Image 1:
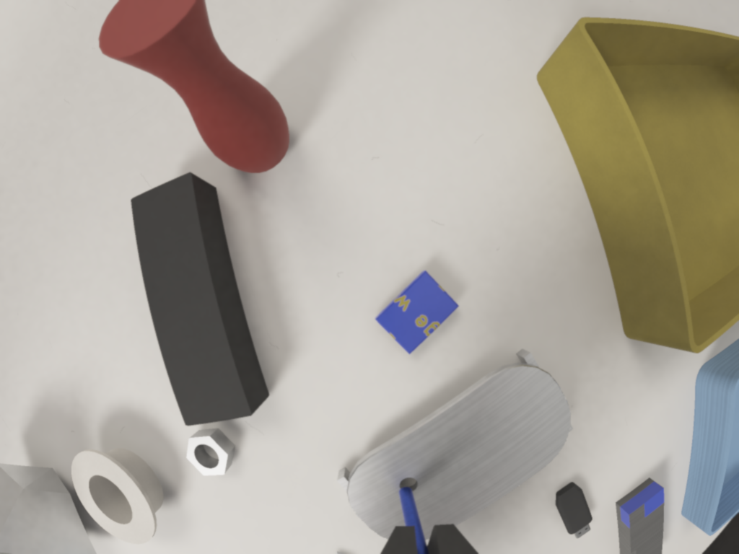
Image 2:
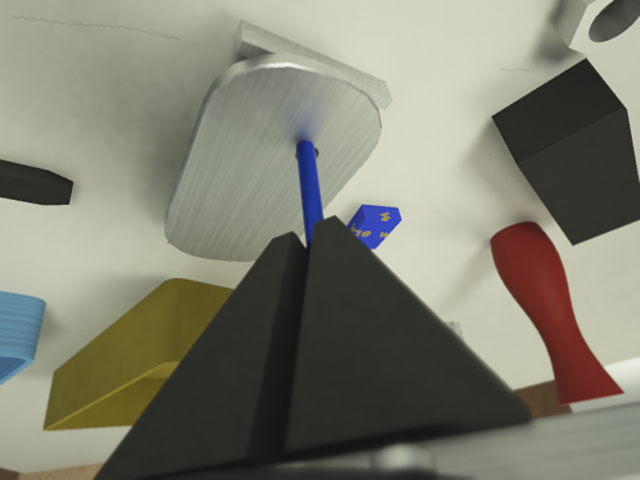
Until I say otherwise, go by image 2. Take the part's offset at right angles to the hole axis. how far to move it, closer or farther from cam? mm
farther, 3 mm

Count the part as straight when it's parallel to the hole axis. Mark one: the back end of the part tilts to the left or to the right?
left
